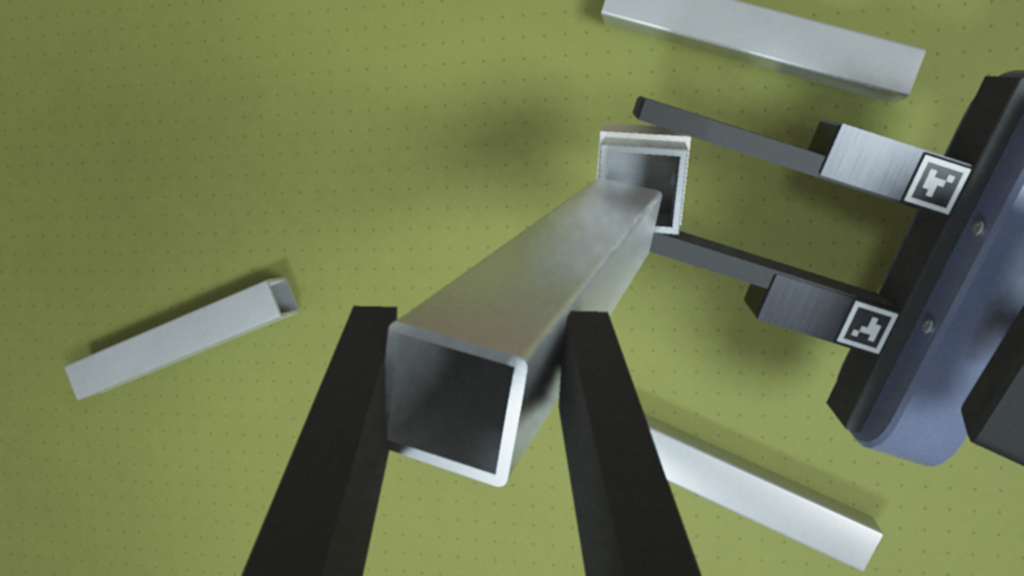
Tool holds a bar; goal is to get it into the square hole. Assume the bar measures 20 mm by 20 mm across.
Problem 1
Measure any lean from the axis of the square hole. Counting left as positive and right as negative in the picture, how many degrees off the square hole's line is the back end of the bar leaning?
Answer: 8°

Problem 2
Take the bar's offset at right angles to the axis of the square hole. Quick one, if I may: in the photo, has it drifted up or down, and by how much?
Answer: Down, 7.9 mm

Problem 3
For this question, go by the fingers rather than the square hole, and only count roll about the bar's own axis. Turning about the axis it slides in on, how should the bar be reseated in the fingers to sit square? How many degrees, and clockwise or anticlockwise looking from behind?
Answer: 7 degrees anticlockwise

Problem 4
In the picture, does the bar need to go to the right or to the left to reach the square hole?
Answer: It needs to go to the right.

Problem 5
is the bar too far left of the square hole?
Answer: yes

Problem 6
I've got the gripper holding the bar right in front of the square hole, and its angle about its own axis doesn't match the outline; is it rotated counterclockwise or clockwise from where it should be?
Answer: It's rotated 7° clockwise from where it should be.

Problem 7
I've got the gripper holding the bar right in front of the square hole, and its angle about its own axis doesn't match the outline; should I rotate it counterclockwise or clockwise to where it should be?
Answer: Rotate it 7° counterclockwise.
